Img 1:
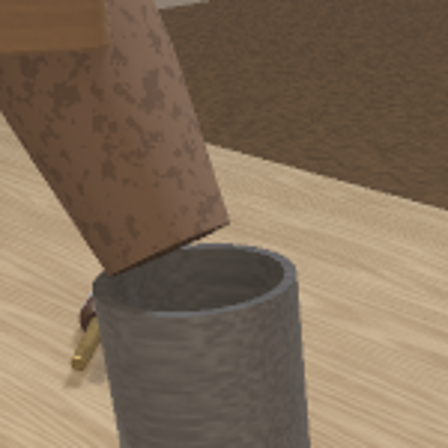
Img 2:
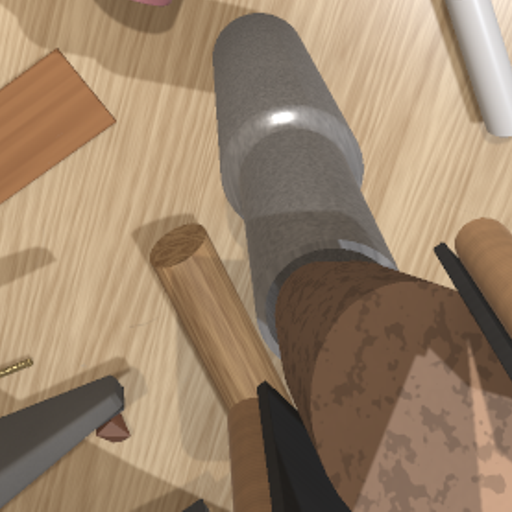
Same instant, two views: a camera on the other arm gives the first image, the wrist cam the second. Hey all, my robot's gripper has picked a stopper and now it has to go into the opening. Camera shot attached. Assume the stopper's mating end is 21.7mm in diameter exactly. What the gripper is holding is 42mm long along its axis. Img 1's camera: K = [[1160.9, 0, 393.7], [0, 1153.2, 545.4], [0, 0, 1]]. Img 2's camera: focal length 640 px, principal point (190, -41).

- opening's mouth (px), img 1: (195, 277)
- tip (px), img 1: (170, 249)
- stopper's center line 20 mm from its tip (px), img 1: (94, 92)
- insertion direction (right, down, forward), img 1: [0.03, 0.83, 0.56]
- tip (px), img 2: (325, 317)
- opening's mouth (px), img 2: (332, 309)
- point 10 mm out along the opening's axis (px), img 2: (346, 355)
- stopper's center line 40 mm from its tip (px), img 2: (419, 403)
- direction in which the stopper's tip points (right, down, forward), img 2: [-0.04, 0.31, 0.95]
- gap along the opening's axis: 4.0 mm
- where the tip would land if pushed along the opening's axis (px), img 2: (320, 299)
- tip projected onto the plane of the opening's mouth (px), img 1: (174, 280)

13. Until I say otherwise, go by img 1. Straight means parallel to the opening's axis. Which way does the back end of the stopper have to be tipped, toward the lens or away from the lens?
Toward the lens

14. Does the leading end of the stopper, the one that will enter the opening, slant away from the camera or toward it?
toward

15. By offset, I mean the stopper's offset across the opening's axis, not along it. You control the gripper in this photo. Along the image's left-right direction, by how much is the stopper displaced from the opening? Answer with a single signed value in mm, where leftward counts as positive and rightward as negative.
+2.6 mm

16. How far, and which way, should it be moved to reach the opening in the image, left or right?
2.6 mm right
